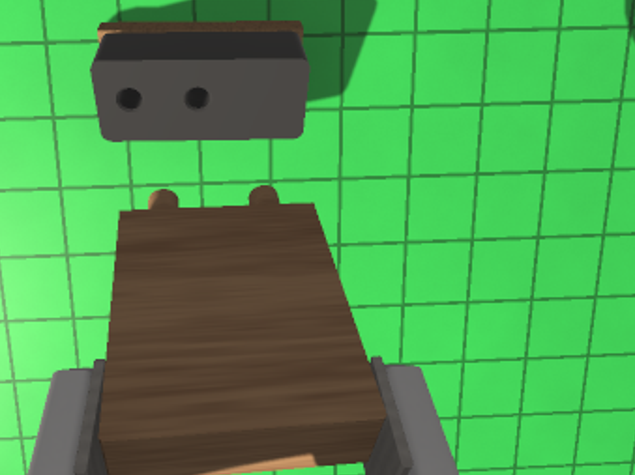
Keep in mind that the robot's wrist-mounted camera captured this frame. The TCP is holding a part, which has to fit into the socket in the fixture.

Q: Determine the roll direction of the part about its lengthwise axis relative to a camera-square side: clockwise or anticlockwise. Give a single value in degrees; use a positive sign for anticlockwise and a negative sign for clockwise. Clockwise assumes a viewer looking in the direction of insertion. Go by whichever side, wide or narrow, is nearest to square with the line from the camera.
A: -5.9

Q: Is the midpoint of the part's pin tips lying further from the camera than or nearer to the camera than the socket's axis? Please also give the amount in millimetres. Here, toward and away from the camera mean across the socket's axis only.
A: 11.3 mm nearer

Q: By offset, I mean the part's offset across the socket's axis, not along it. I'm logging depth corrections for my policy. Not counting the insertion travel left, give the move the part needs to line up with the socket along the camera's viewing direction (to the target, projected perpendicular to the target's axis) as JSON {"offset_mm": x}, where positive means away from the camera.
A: {"offset_mm": 11.3}

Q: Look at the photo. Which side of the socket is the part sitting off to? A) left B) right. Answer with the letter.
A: B

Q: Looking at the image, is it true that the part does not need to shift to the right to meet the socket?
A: Yes

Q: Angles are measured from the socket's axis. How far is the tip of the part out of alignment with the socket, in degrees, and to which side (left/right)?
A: 3.7 degrees, left

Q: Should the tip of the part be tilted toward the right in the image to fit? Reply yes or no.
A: yes

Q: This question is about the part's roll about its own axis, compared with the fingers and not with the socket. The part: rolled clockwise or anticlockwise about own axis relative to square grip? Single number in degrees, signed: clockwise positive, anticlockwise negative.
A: -0.3
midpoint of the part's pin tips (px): x=213, y=197
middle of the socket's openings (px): x=164, y=99
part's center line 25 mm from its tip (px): x=223, y=281
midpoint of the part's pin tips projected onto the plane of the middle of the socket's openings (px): x=211, y=70
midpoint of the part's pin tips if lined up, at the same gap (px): x=147, y=231
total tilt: 3.7 deg
